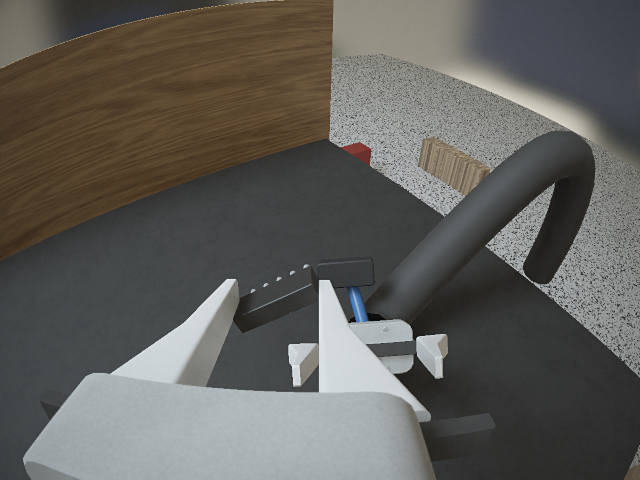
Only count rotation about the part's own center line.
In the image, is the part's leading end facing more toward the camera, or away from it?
Away
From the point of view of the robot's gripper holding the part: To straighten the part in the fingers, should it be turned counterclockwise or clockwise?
Clockwise
